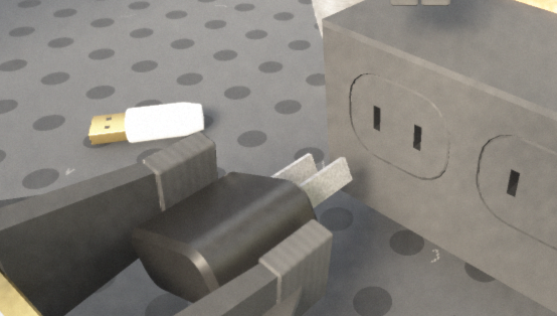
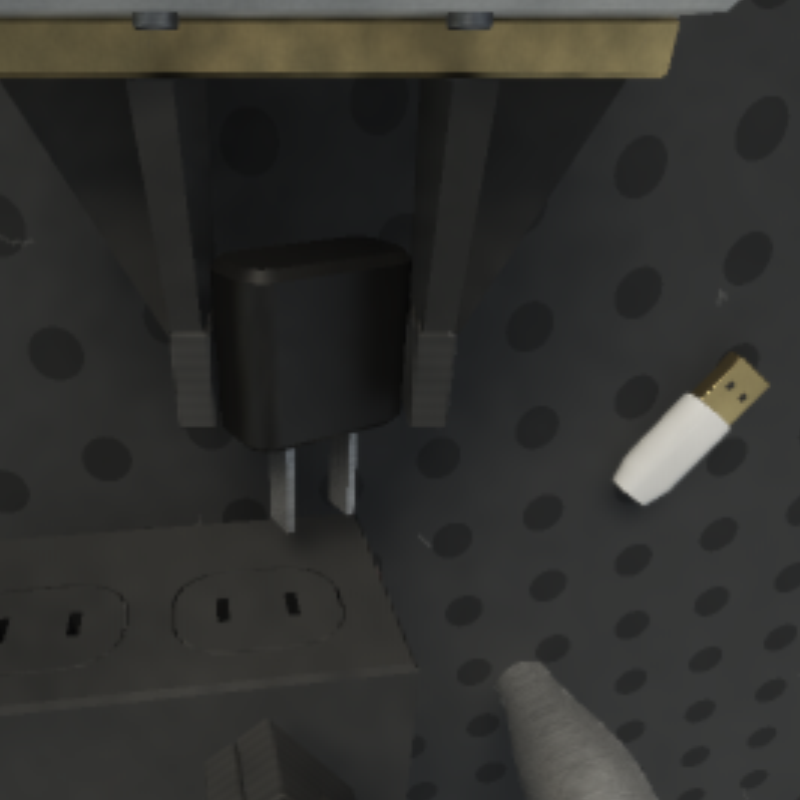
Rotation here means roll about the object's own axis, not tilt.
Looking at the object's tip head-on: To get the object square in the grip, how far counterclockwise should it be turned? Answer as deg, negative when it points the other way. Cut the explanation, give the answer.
31
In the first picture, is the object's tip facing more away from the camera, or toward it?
Away
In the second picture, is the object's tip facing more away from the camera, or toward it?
Away
